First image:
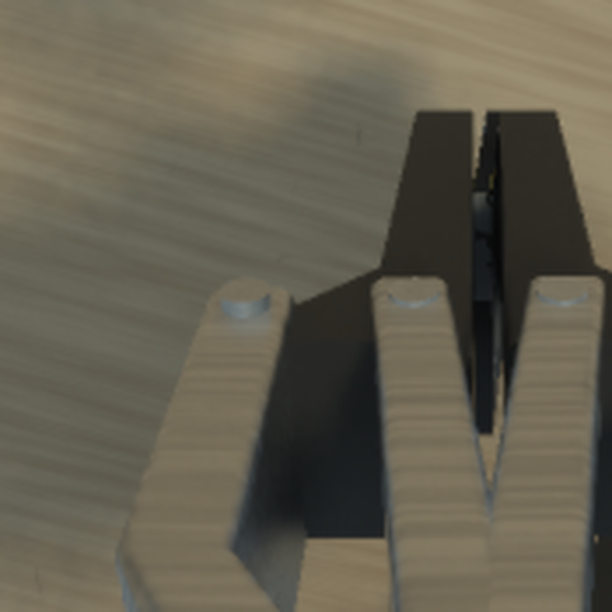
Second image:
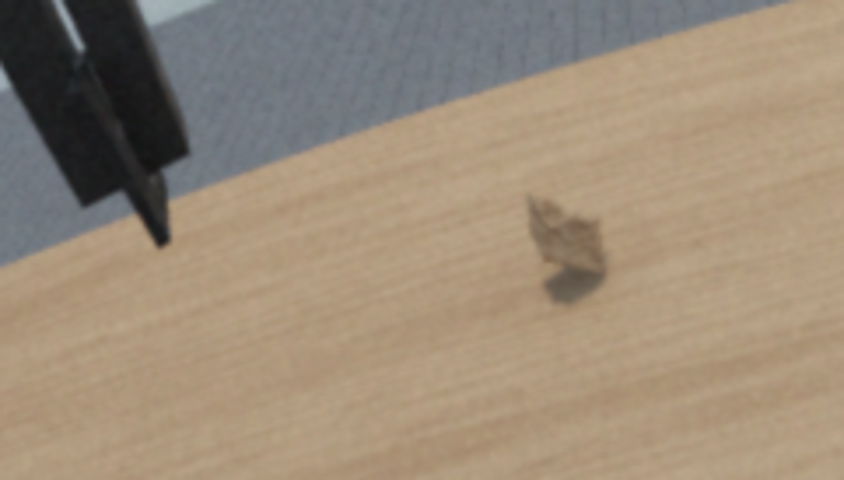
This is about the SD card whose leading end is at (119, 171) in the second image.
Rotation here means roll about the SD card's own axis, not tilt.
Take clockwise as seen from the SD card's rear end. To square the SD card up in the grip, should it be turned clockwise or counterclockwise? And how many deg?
counterclockwise, 4°
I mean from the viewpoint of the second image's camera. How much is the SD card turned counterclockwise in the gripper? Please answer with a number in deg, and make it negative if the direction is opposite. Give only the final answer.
4
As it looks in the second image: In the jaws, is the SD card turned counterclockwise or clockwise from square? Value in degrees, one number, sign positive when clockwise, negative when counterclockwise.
-4
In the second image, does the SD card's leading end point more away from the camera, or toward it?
toward
